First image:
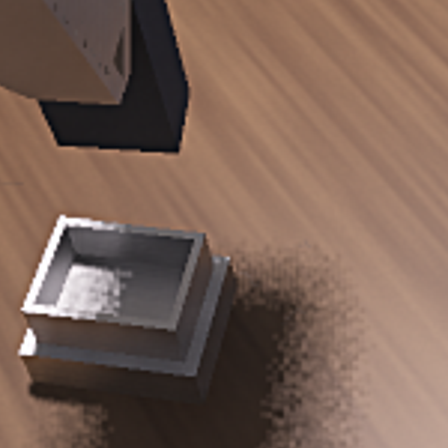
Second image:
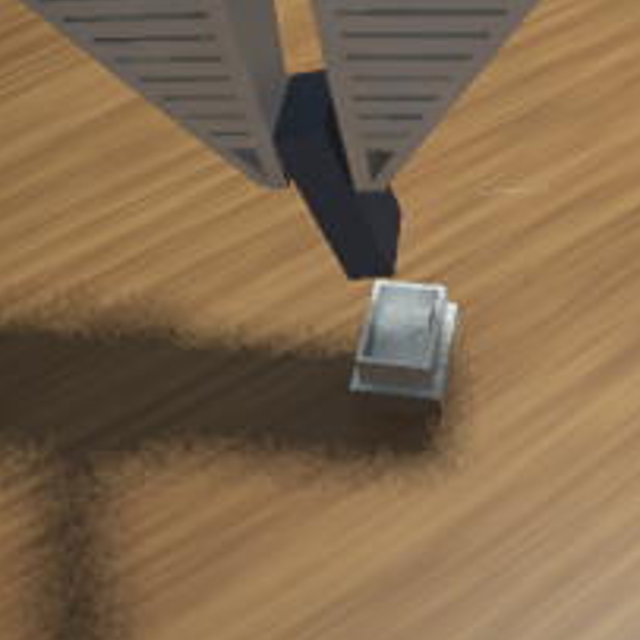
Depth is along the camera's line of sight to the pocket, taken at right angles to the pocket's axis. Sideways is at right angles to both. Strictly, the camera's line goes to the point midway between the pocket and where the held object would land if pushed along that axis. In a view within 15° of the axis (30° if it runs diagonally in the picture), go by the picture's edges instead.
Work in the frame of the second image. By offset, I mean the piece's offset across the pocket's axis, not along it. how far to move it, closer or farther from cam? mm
farther, 8.4 mm
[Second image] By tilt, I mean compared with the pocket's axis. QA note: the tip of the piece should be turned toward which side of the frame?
Left
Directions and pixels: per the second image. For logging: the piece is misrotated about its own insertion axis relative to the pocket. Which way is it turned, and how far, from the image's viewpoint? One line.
counterclockwise 4.8 degrees
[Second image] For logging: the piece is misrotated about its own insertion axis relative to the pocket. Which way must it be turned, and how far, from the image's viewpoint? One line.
clockwise 4.8 degrees
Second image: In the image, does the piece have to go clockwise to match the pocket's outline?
Yes.
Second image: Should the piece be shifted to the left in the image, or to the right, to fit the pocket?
It should be shifted to the right.
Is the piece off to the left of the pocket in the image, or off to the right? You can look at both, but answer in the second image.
It's off to the left.
